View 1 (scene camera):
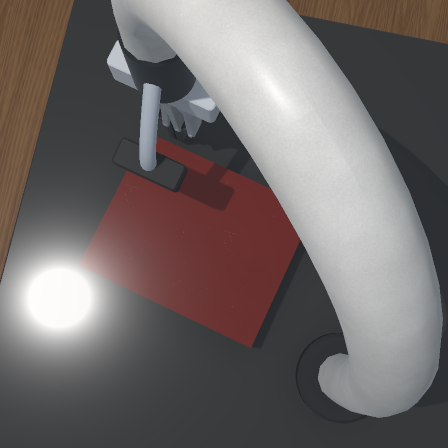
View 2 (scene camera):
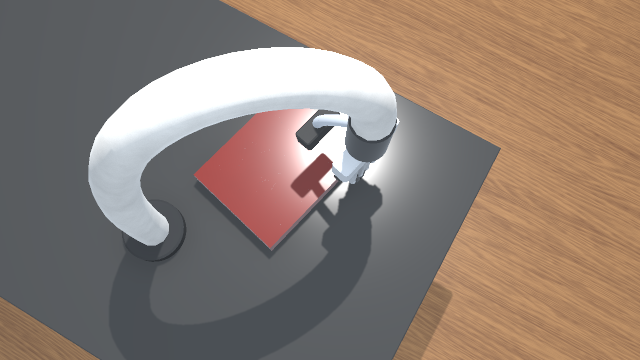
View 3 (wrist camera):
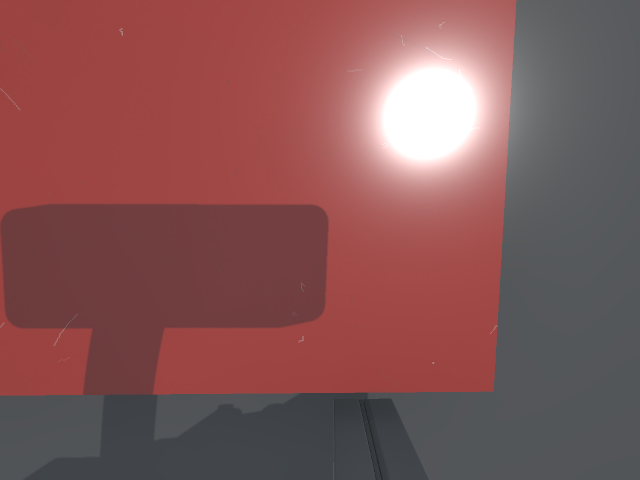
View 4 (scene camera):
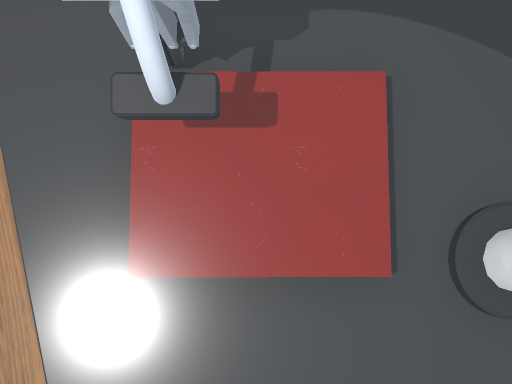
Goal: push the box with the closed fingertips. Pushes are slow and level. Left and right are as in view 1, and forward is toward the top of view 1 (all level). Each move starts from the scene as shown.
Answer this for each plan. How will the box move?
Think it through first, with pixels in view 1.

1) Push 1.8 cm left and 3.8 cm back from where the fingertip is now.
Center of mass: [197, 238]
Path: [179, 133] to [162, 166]
Looking along the push, its line passes 6.9 cm right of the center of mass.
Pushing on the right turns it counterclockwise.
Answer: It slides, and turns counterclockwise by about 10° (seen from above).

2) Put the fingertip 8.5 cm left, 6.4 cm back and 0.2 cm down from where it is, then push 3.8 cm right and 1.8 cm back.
Center of mass: [197, 238]
Path: [99, 191] to [134, 207]
Looking along the push, its line passes 0.1 cm left of the center of mass.
That leaves almost no lever to turn it.
Answer: It slides along with almost no turn.

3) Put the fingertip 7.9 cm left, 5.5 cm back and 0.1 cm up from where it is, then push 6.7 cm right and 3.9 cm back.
Center of mass: [197, 238]
Path: [104, 182] to [166, 217]
Looking along the push, its line passes 0.2 cm left of the center of mass.
That leaves almost no lever to turn it.
Answer: It slides along with almost no turn.

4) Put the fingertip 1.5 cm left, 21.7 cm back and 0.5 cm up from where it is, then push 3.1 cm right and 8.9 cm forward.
Center of mass: [197, 238]
Path: [161, 336] to [192, 250]
Looking along the push, its line passes 0.1 cm left of the center of mass.
That leaves almost no lever to turn it.
Answer: It slides along with almost no turn.

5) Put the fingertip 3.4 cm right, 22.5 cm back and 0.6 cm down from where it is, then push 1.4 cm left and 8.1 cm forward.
Center of mass: [197, 238]
Path: [209, 343] to [197, 266]
Looking along the push, its line passes 0.6 cm left of the center of mass.
The fingertip meets that side 35° from head-on, so it slides along it, and the force ends up near the center of mass.
Answer: It slides along with almost no turn.

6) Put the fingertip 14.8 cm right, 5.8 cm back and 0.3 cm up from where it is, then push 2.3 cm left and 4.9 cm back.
Center of mass: [197, 238]
Path: [317, 184] to [296, 230]
Looking along the push, its line passes 9.0 cm left of the center of mass.
Pushing on the left turns it clockwise.
Answer: It slides, and turns clockwise by about 10° (seen from above).

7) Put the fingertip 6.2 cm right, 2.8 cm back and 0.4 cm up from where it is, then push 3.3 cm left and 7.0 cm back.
Center of mass: [197, 238]
Path: [236, 157] to [205, 221]
The line of the push goes through the center of mass.
That leaves almost no lever to turn it.
Answer: It slides along with almost no turn.

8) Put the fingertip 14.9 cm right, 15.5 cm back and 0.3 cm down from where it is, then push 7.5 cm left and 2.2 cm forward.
Center of mass: [197, 238]
Path: [318, 276] to [247, 255]
Looking along the push, its line passes 0.3 cm left of the center of mass.
That leaves almost no lever to turn it.
Answer: It slides along with almost no turn.
